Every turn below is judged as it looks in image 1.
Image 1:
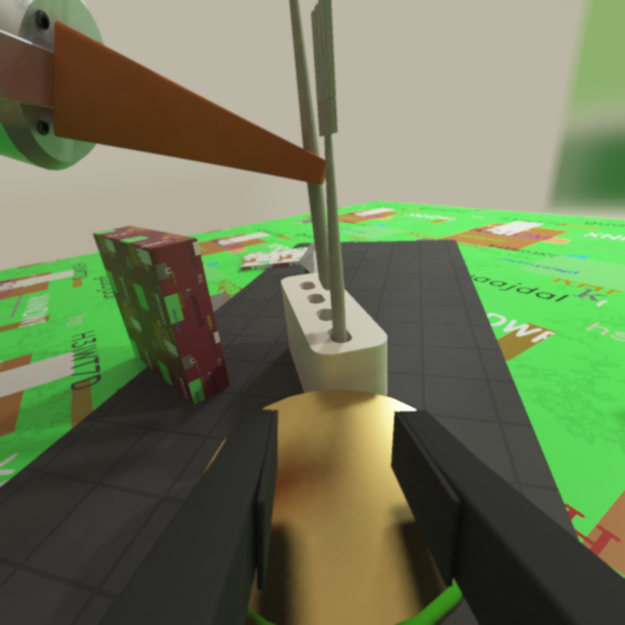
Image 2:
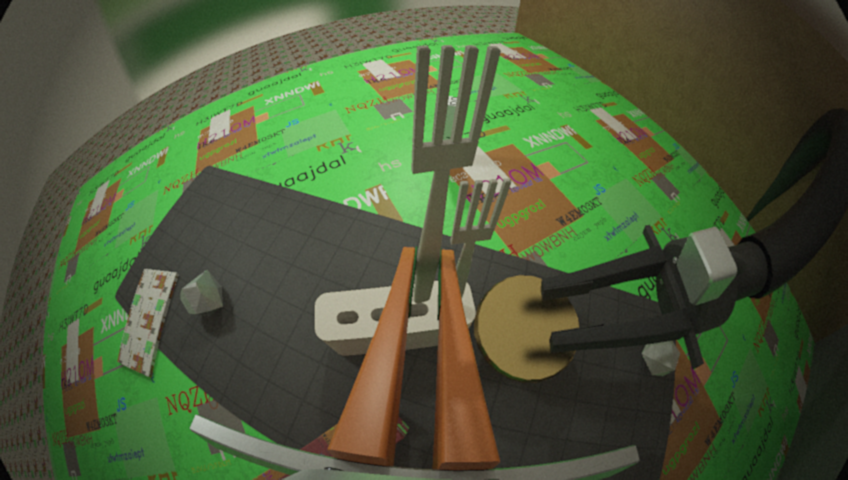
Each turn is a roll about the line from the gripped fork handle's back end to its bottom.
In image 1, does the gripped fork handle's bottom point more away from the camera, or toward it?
Away

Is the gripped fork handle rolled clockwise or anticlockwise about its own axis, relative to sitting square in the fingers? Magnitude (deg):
Anticlockwise, 19°
